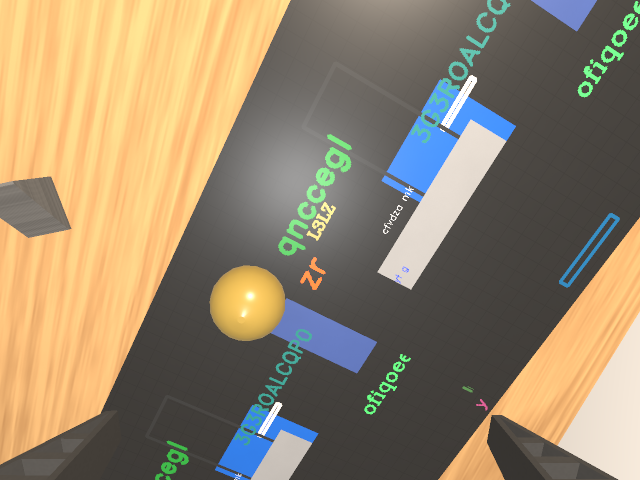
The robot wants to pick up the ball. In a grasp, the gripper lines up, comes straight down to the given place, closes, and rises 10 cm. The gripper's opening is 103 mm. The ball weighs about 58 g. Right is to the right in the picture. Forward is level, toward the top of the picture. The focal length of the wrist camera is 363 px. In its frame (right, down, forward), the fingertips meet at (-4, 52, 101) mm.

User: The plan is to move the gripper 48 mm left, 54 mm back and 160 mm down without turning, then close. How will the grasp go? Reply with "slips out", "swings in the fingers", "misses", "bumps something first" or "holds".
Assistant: slips out

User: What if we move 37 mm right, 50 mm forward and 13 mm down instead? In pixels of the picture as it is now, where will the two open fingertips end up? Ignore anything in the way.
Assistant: (253, 238) and (618, 247)
